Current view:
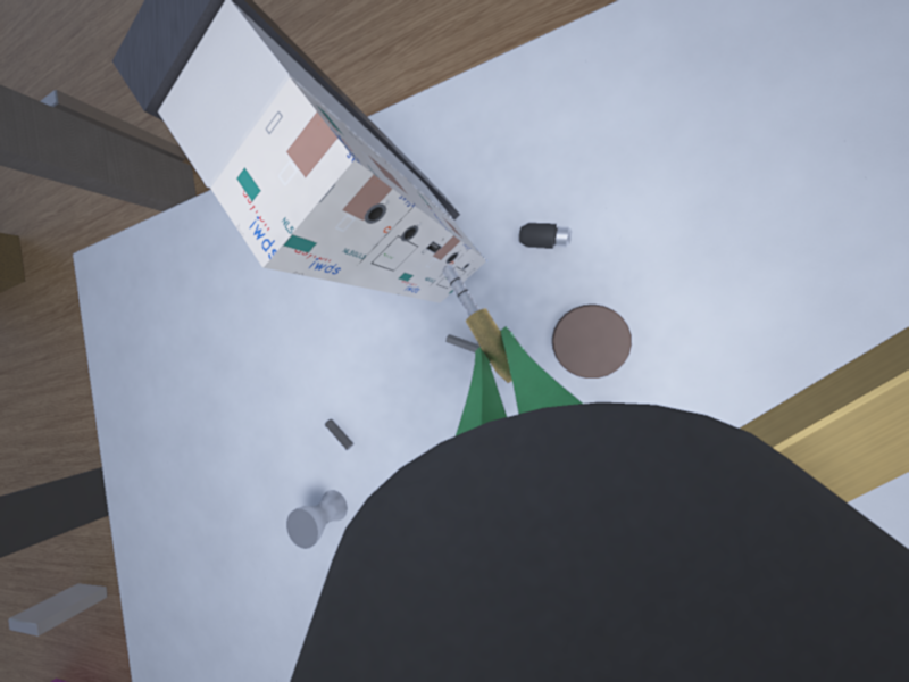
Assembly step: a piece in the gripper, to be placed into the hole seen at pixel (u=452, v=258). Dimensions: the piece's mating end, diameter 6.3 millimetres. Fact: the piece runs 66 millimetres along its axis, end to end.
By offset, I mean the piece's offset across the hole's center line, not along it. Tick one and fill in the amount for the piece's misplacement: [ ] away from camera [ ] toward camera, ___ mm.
Toward camera, 33.0 mm
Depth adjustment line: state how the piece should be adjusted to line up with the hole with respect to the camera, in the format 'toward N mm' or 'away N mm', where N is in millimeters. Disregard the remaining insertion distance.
away 33.0 mm
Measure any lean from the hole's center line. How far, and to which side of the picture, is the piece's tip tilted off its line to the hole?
6° to the right
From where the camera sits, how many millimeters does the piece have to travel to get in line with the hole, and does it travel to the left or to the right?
5.6 mm, to the right
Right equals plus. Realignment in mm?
5.6 mm
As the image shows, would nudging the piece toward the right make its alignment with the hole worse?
No
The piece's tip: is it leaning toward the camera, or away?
away
